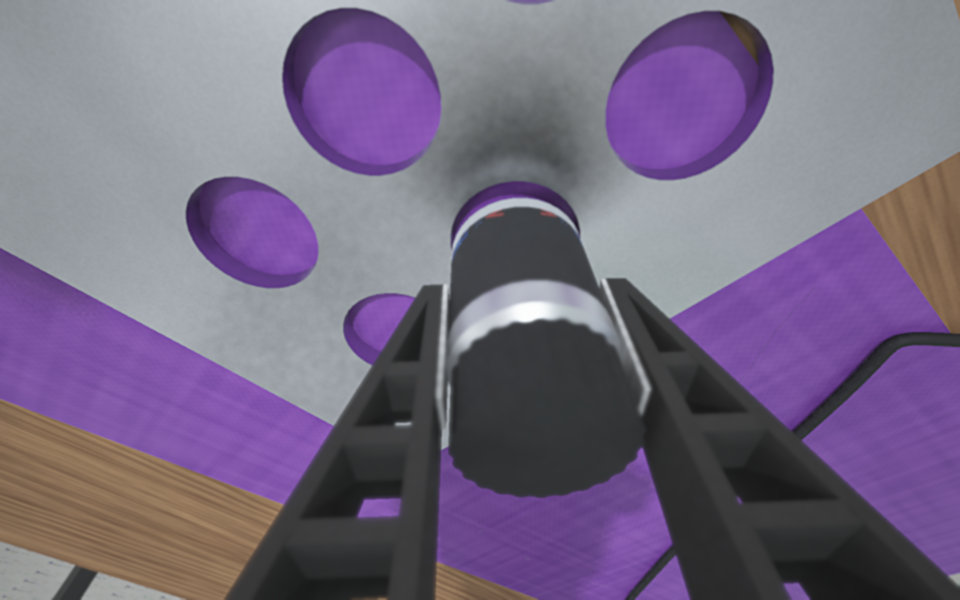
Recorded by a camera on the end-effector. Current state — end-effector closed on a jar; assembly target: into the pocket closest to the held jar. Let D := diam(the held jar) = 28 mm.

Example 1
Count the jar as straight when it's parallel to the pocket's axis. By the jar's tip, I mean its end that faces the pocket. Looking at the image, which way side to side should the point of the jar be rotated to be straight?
Right
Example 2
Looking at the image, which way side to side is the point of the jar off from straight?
Left
